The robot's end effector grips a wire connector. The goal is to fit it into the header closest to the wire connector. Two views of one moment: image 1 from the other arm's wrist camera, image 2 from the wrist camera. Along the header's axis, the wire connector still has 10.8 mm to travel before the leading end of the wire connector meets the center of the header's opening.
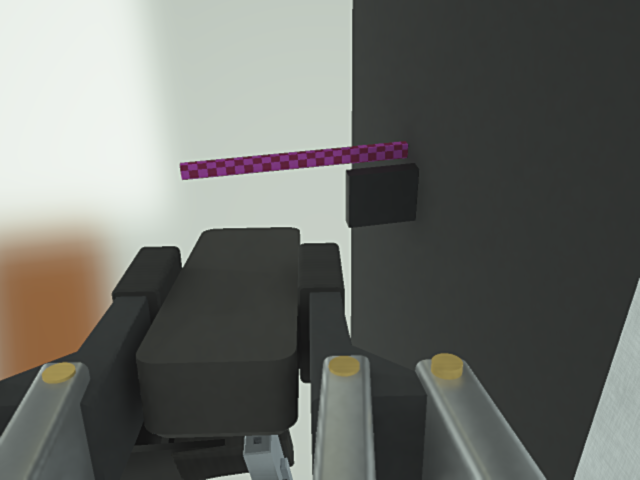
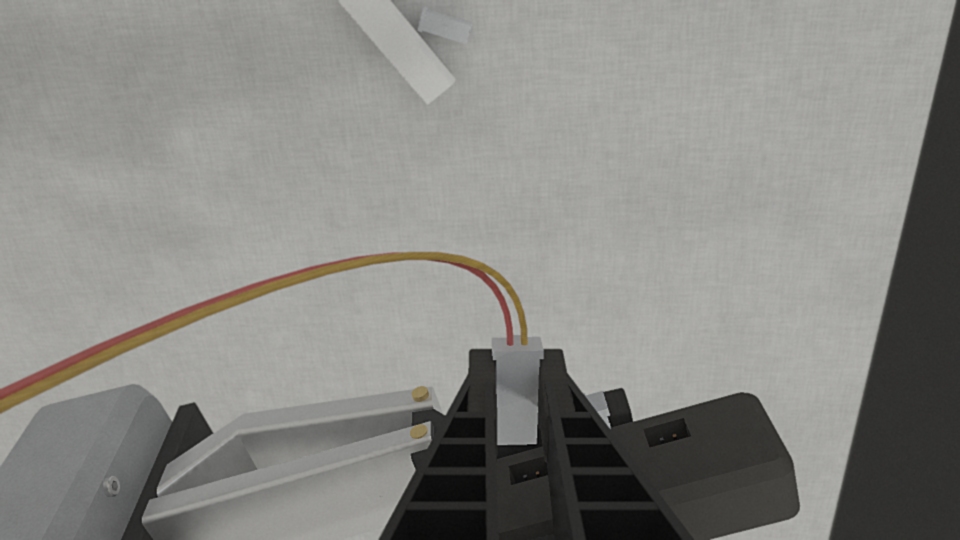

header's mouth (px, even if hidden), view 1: [255, 386]
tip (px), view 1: [257, 433]
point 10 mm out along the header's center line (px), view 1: [257, 429]
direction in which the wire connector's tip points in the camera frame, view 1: [-0.12, -0.79, -0.60]
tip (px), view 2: [515, 437]
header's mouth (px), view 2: [529, 470]
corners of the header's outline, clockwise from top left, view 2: [508, 465], [547, 455], [550, 474], [510, 485]
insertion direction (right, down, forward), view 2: [0.31, 0.81, 0.50]
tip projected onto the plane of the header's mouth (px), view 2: [528, 470]
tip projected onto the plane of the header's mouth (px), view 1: [255, 387]
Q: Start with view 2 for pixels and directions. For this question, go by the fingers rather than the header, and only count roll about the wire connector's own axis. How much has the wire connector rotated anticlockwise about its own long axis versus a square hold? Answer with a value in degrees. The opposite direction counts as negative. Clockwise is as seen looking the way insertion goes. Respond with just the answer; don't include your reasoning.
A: +2
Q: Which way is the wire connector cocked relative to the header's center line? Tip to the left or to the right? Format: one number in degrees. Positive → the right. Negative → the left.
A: -19
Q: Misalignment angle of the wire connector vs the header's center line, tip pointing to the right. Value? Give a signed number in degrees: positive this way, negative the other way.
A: -19
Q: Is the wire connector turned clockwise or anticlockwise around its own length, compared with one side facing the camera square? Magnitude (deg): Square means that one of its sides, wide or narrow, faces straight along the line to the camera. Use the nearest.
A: anticlockwise, 6°
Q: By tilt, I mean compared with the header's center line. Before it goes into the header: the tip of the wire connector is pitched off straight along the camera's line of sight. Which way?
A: Toward the lens
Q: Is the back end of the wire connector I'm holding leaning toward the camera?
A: No.
